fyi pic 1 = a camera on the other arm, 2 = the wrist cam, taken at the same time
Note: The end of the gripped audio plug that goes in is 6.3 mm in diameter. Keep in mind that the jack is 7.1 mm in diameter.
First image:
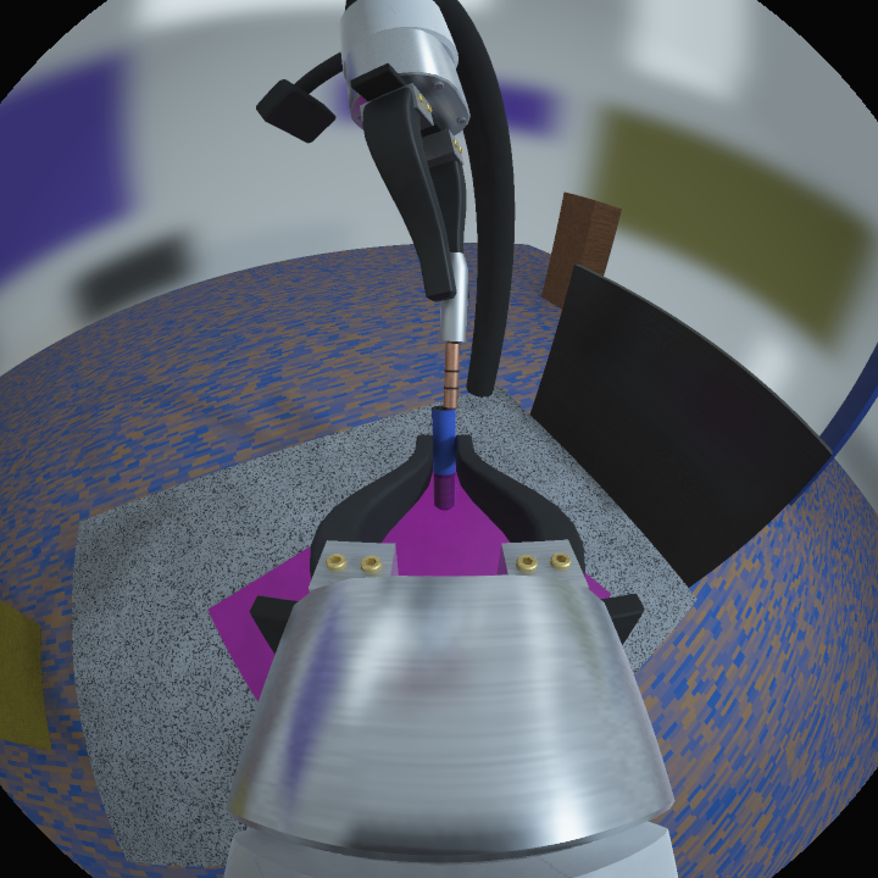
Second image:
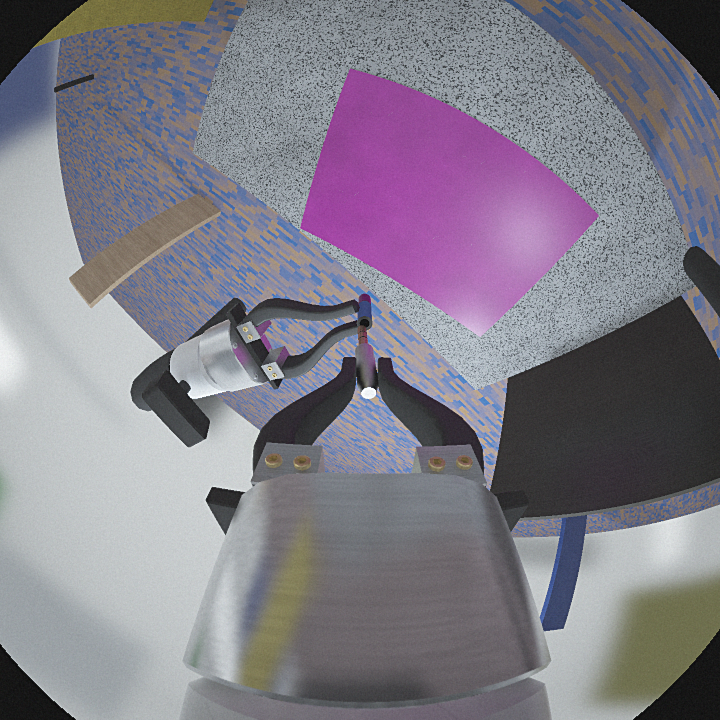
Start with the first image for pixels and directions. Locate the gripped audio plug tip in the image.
[450, 408]
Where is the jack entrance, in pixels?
[443, 408]
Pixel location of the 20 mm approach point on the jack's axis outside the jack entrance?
[442, 364]
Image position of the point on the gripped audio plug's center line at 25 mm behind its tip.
[452, 352]
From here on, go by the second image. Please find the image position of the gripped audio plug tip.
[361, 328]
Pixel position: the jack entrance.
[364, 323]
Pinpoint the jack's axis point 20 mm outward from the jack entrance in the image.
[364, 336]
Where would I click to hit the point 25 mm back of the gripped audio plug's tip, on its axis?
[363, 346]
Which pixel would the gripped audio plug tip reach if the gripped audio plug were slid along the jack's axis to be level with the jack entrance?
[361, 328]
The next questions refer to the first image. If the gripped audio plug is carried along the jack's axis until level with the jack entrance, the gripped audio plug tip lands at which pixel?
[450, 409]
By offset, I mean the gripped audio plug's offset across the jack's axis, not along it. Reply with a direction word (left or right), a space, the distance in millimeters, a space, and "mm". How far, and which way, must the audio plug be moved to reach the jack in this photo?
left 3.1 mm
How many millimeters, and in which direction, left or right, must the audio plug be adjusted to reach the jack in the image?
3.1 mm, left
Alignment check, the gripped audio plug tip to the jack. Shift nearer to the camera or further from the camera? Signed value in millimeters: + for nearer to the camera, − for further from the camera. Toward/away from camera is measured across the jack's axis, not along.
-3.3
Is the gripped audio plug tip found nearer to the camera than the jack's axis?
Yes
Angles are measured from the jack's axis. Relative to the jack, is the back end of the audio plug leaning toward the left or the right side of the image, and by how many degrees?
Toward the right side, 3 degrees
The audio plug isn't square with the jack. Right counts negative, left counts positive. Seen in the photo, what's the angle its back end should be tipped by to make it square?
3°
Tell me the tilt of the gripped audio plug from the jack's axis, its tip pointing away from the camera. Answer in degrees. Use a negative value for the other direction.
-3
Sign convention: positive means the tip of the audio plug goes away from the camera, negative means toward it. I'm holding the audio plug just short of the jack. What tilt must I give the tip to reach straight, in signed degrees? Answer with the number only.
3
